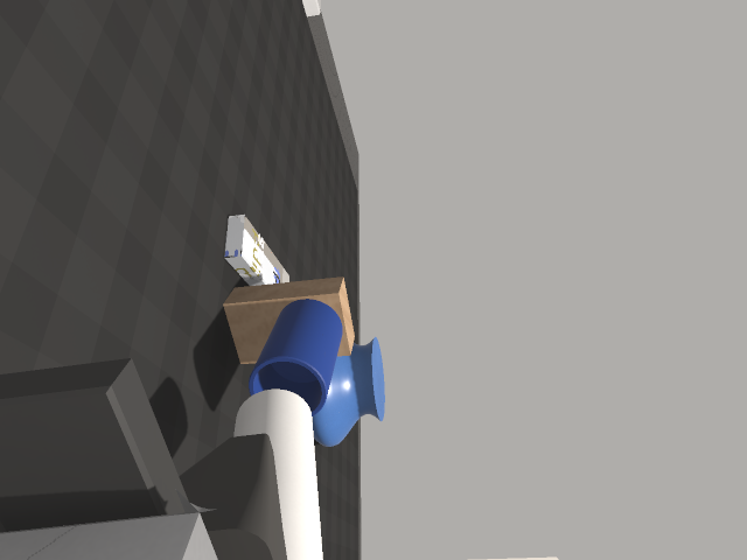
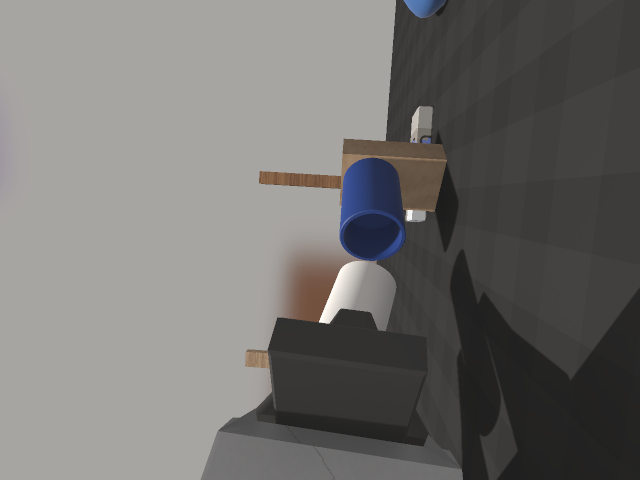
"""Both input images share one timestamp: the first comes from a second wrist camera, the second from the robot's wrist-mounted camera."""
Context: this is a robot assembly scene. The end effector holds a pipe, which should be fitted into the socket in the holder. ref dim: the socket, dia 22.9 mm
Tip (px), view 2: (366, 283)
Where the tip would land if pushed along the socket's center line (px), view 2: (366, 245)
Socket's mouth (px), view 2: (372, 237)
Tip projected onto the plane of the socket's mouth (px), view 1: (290, 378)
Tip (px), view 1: (274, 421)
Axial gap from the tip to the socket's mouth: 20.8 mm
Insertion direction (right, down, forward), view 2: [0.06, -0.65, 0.76]
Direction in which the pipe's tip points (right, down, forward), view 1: [-0.15, -0.37, 0.92]
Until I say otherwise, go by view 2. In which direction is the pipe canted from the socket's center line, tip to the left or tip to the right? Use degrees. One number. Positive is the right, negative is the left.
14
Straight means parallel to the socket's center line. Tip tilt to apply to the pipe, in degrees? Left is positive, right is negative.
+14°
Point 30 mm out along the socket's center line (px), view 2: (373, 293)
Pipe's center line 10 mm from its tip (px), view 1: (273, 443)
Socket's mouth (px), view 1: (287, 390)
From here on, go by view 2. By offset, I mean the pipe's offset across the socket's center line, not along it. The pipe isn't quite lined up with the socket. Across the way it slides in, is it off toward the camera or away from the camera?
away
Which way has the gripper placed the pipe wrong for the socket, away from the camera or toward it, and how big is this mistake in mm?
Away from the camera, 4.5 mm.
